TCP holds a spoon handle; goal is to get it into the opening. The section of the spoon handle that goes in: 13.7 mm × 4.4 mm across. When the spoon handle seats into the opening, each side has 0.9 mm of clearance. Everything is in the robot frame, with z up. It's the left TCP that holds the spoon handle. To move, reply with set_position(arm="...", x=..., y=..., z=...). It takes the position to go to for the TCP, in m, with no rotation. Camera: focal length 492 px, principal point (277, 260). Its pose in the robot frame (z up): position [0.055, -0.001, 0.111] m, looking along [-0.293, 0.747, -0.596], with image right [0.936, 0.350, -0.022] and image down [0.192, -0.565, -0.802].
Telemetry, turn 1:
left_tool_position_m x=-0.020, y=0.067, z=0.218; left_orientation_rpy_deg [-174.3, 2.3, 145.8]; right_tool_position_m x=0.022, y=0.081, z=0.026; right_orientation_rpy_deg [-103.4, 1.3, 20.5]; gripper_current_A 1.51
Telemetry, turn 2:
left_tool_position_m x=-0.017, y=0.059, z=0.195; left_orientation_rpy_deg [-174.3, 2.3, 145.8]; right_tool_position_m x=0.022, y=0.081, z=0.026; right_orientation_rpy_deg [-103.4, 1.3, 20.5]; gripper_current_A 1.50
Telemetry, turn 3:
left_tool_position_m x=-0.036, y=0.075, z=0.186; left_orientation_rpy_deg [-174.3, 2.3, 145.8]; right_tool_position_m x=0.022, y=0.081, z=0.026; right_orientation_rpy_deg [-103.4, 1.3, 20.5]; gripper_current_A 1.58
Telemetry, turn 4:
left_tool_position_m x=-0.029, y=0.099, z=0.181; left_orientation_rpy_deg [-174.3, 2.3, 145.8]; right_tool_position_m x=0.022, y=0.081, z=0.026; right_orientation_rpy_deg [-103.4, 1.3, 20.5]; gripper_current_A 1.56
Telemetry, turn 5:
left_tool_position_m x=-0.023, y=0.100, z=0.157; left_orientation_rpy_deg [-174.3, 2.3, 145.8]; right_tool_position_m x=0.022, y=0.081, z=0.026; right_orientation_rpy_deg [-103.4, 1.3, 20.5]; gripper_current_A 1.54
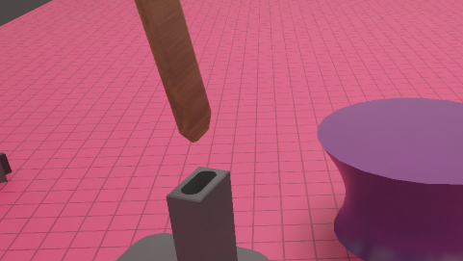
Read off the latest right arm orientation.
[-103.4, 1.3, 20.5]
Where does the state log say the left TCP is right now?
x=-0.023, y=0.100, z=0.157
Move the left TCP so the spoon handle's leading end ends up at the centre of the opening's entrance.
set_position(arm="left", x=-0.024, y=0.098, z=0.143)
